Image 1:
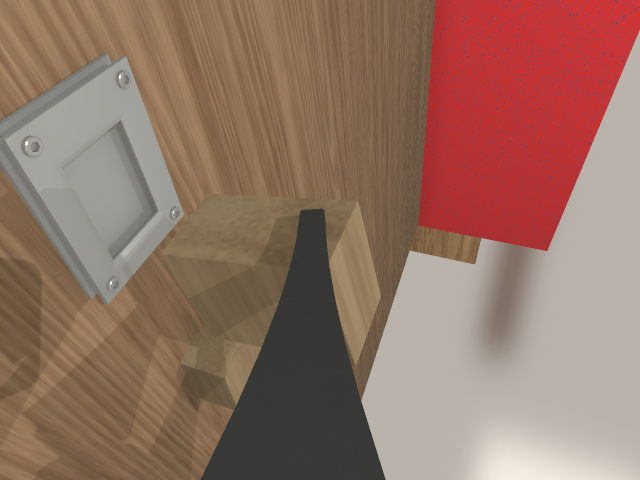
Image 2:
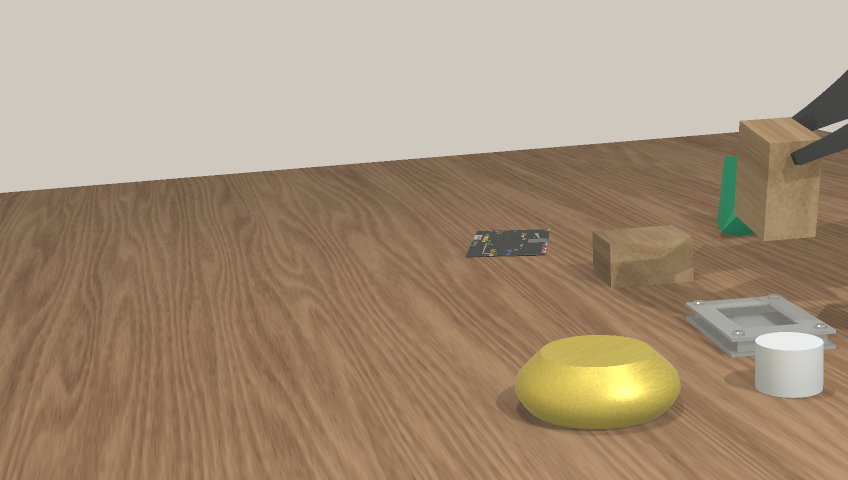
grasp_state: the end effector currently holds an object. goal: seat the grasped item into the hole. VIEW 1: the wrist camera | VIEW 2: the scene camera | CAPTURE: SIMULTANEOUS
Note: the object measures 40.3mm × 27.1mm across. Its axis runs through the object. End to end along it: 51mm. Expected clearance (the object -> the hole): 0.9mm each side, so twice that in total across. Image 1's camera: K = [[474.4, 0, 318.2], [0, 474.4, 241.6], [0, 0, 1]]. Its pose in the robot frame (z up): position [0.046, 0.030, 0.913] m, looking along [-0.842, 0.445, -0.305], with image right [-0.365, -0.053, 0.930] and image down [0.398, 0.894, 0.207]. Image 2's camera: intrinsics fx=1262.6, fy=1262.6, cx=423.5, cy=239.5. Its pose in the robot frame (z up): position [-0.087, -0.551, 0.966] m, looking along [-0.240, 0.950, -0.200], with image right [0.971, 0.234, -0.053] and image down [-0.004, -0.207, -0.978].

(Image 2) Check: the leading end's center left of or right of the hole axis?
right
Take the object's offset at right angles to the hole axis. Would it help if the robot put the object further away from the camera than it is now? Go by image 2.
No
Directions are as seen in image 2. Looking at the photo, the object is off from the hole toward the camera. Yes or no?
No
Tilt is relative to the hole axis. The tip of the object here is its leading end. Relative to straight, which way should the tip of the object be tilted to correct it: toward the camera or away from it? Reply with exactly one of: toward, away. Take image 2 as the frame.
toward
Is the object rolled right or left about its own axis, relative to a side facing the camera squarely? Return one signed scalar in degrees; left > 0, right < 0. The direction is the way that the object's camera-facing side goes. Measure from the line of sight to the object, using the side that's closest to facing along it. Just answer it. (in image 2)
-24
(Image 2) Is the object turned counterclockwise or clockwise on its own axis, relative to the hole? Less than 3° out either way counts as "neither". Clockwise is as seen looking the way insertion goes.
neither
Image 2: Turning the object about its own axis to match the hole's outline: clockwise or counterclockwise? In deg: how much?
1° clockwise
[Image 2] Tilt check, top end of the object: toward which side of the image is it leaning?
Right
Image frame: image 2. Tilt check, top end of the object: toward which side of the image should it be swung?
Left
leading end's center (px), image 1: [211, 267]
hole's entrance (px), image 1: [119, 193]
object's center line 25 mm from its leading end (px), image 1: [277, 276]
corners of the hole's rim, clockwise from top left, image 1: [64, 168], [123, 120], [160, 211], [115, 261]
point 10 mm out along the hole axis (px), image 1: [142, 198]
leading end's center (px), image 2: [773, 225]
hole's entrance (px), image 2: [755, 314]
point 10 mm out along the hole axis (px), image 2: [755, 295]
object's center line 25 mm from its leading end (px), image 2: [777, 178]
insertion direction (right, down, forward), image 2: [0.05, 0.98, 0.20]
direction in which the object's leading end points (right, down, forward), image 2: [0.03, 0.93, 0.36]
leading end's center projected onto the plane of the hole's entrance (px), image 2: [773, 306]
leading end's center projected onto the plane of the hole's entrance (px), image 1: [106, 240]
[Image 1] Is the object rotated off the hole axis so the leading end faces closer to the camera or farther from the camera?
farther
